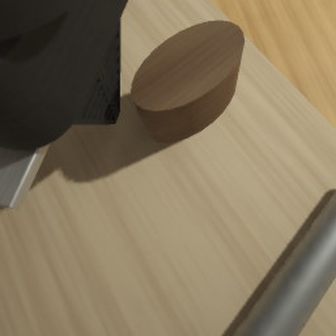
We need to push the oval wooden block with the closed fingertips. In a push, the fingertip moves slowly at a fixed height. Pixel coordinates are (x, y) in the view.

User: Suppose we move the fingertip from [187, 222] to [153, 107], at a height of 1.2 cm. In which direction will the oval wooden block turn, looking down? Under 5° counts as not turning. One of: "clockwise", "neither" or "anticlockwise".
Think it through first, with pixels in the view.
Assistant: In the view, it goes mostly up.
The center of mass is at [191, 84]. Projected to the push's height, it's at [191, 93].
The push's line passes left of the center of mass.
Pushing up, left of the center of mass, turns it clockwise.
Answer: clockwise
